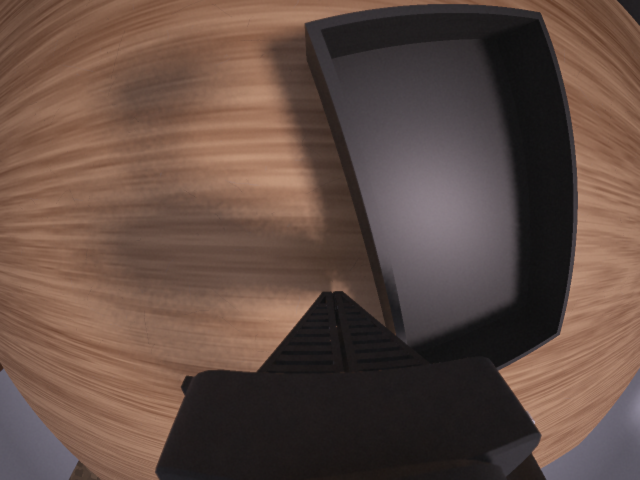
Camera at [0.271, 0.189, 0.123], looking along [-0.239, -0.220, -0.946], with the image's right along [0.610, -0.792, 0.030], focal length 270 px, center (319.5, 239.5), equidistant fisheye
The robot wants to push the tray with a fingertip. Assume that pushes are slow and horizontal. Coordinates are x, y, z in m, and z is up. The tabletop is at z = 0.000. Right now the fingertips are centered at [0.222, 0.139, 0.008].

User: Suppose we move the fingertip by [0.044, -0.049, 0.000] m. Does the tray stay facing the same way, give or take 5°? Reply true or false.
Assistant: false

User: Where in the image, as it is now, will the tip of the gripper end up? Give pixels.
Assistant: [454, 283]
